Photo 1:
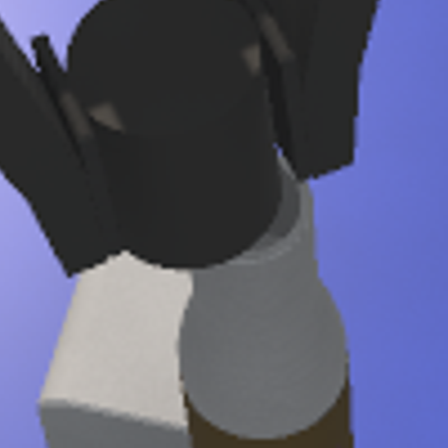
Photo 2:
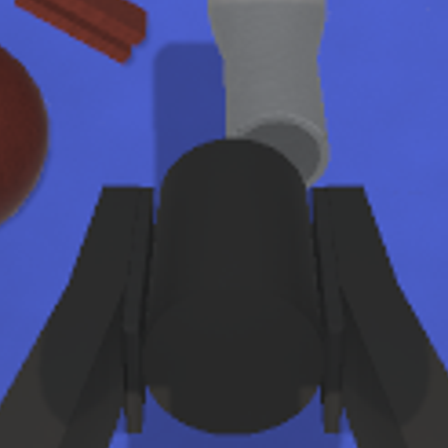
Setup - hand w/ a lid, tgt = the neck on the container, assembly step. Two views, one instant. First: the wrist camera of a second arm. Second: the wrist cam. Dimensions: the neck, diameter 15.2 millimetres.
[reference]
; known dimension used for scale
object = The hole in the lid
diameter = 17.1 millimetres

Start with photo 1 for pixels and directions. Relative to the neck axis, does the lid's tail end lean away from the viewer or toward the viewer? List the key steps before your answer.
If it were straight, the lid would be seen about 29° from end-on
It's seen about 34° from end-on
Its tail end leans 34 - 29 = 5° away from the viewer, so its leading end points toward the viewer
Answer: away
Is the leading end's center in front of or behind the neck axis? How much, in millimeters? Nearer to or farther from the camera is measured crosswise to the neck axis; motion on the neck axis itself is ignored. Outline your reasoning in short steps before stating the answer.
Photo 1: leading end at (191, 193), neck at (247, 203)
Photo 2: leading end at (233, 201), neck at (277, 156)
Let g be the gap along the axis, d the offset away from photo 1's camera, and s the offset to the right in photo 1
s ≈ -6.1 mm
In photo 1 it looks 1.8 mm out along the axis: 0.48 g + 0.88 d + 0.02 s = 1.8
In photo 2 it looks 5.3 mm out along the axis: 0.68 g - 0.69 d + 0.26 s = 5.3
Solving: g = 7.9 mm, d = -2.1 mm
Answer: 2.1 mm in front
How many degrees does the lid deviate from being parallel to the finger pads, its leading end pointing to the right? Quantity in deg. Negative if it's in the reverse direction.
0
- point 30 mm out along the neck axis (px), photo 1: (232, 68)
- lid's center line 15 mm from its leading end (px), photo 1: (175, 117)
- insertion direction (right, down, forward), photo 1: [0.03, 0.47, 0.88]
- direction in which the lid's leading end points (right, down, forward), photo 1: [0.08, 0.54, 0.84]
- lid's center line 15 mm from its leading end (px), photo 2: (233, 286)
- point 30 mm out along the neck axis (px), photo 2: (290, 344)
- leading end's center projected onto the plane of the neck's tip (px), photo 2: (232, 159)
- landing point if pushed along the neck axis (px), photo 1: (195, 227)
